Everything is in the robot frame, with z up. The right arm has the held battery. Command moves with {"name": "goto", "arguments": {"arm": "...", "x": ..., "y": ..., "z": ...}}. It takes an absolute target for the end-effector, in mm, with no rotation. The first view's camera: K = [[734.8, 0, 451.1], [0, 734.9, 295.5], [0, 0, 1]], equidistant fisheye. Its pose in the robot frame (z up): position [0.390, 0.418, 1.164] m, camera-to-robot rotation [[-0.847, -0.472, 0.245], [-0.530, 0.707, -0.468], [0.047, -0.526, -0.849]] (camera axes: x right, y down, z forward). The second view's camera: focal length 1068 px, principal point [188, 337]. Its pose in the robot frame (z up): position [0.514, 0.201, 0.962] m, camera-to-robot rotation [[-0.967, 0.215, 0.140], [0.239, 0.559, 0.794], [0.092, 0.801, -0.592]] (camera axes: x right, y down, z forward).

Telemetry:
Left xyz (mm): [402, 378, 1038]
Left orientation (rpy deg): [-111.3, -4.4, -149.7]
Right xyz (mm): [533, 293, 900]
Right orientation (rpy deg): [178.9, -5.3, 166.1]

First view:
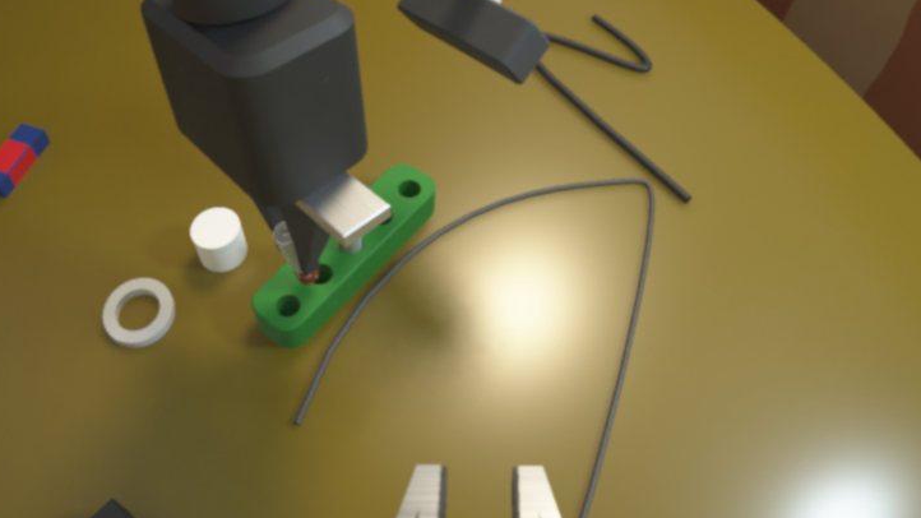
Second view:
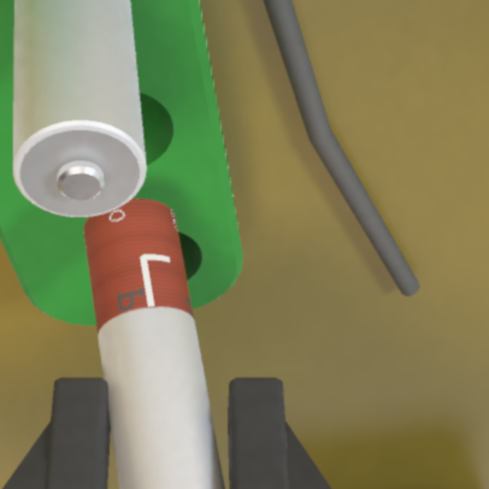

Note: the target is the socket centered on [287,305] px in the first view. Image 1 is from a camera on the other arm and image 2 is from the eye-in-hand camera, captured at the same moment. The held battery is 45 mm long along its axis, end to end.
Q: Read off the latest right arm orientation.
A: [178.9, -5.3, 166.1]

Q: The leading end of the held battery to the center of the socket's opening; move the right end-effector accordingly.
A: {"name": "goto", "arguments": {"arm": "right", "x": 534, "y": 309, "z": 893}}
